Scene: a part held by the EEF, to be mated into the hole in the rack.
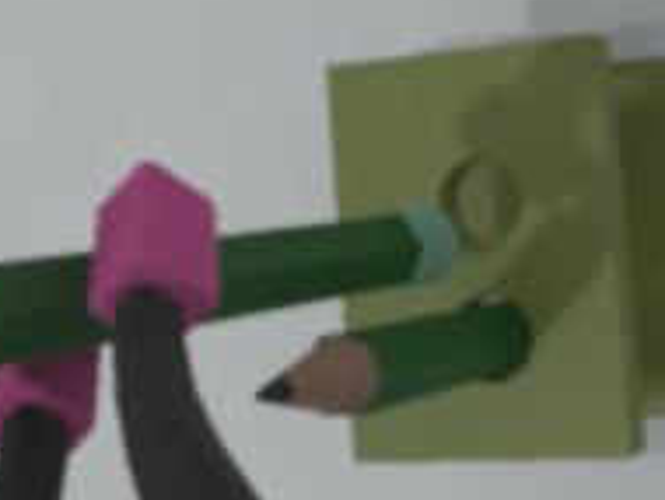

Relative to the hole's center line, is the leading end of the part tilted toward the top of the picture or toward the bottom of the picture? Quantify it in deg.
2° up
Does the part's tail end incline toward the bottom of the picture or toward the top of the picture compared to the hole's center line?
down
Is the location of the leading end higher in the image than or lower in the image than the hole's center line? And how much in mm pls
5 mm lower
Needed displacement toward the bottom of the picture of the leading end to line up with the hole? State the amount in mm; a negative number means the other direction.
-5
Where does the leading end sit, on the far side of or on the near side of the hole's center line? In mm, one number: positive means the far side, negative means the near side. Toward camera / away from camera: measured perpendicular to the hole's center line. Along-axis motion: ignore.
+3
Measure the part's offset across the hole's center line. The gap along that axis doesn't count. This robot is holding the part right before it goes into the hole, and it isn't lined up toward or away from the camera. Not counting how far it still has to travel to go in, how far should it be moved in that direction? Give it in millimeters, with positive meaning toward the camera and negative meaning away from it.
+3 mm
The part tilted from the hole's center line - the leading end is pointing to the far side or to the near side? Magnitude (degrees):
4° to the near side
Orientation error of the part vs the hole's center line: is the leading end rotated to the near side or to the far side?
near side
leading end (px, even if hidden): (428, 244)
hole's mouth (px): (479, 201)
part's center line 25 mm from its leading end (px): (322, 261)
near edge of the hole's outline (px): (521, 198)
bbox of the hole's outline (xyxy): [439, 156, 521, 245]
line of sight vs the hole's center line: 21°
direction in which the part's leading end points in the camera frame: [0.46, 0.04, 0.88]
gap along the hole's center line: 10 mm
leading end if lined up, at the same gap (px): (451, 202)
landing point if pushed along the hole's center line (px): (457, 241)
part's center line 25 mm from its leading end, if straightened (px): (337, 252)
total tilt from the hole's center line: 5°
